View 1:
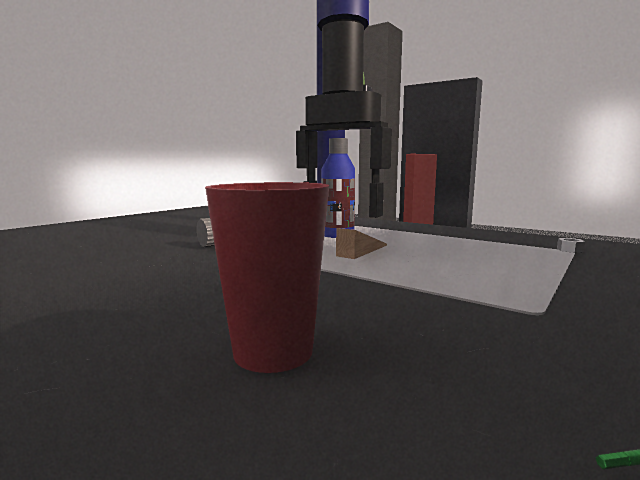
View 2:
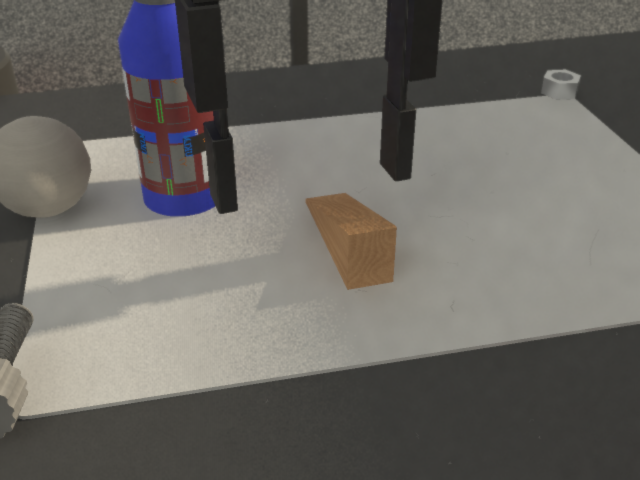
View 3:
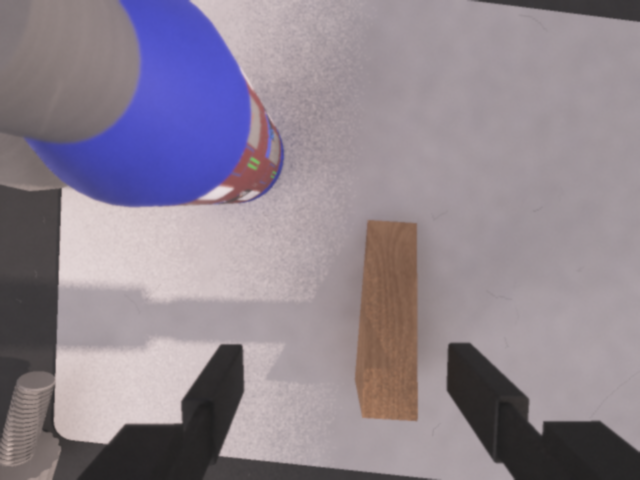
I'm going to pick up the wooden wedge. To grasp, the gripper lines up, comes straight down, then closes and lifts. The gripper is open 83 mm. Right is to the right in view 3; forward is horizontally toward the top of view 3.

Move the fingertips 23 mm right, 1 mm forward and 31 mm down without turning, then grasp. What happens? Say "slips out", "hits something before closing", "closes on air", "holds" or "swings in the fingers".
holds

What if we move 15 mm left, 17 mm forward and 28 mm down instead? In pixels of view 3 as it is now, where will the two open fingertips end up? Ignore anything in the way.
(224, 307) and (396, 306)

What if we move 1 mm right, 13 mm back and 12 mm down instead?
(253, 383) and (438, 382)

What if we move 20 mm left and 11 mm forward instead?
(195, 342) and (399, 341)

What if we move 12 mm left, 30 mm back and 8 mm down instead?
(221, 425) and (409, 424)

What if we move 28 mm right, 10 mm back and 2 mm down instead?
(311, 389) and (509, 387)

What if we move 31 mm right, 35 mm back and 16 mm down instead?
(318, 424) and (496, 423)
